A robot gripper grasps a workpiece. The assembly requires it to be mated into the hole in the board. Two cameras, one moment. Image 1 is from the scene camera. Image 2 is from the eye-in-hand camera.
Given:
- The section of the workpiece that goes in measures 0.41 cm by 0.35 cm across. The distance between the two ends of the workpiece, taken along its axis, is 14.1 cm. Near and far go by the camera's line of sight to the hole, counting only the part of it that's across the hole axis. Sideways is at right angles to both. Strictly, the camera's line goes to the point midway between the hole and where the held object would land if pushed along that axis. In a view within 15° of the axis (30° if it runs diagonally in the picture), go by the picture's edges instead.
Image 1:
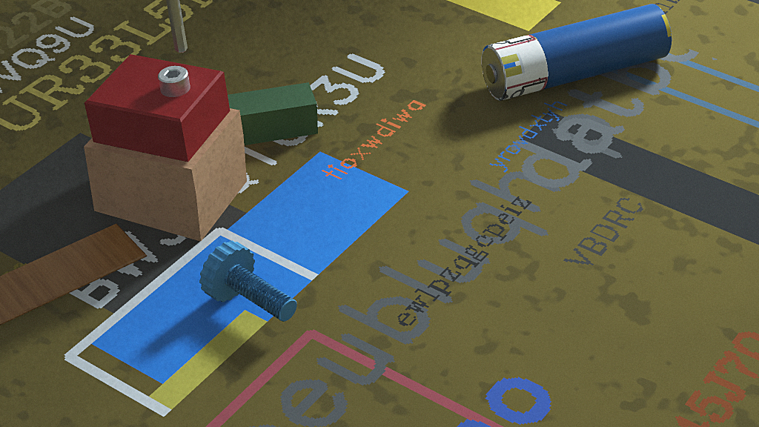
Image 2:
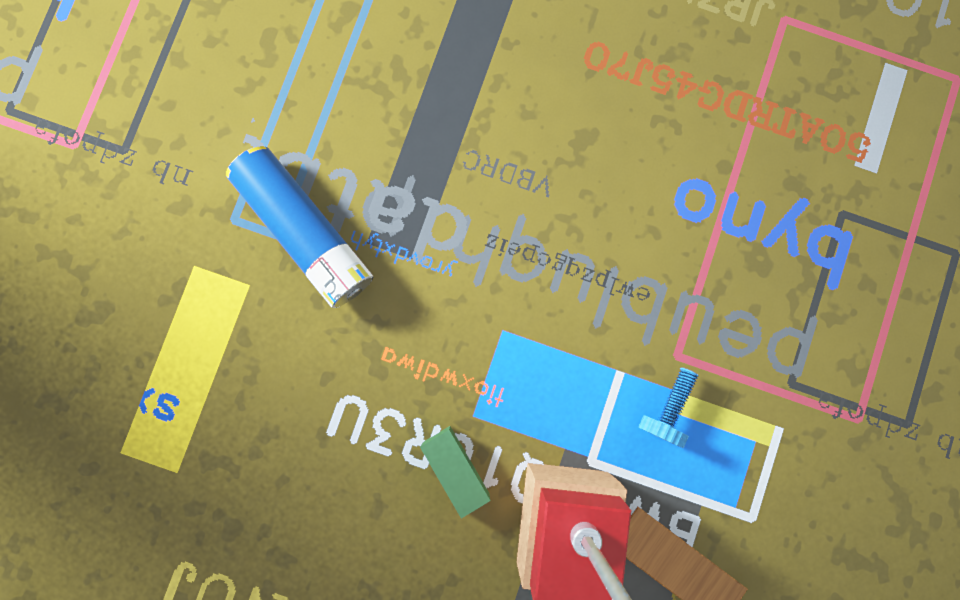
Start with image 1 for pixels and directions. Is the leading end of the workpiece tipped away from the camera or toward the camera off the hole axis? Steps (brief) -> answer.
If it were straight, the workpiece would be seen about 58° from end-on
It's seen about 56° from end-on
Its rear end leans 58 - 56 = 2° toward the camera, so its leading end points away from the camera
=> away
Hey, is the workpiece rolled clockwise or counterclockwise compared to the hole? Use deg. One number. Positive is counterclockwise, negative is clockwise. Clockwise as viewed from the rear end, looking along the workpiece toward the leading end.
7
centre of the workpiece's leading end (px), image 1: [181, 49]
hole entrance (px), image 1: [172, 73]
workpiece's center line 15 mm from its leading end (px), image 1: [174, 10]
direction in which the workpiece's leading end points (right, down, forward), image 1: [0.06, 0.75, 0.66]
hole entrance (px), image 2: [587, 543]
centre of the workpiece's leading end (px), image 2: [587, 541]
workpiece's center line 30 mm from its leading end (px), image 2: [612, 583]
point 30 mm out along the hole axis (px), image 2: [608, 584]
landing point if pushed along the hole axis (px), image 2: [582, 531]
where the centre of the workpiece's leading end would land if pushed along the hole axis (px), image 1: [185, 71]
